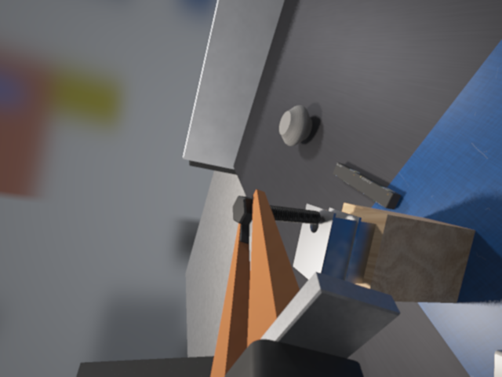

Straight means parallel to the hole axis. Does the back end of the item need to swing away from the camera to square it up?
Yes

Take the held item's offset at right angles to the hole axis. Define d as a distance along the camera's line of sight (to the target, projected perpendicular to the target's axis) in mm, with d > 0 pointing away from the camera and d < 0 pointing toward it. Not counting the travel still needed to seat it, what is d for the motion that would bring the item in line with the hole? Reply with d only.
5.4

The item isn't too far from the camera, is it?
No, it isn't.

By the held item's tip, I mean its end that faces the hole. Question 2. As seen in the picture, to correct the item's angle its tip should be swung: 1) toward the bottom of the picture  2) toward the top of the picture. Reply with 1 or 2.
1

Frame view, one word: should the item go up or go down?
down
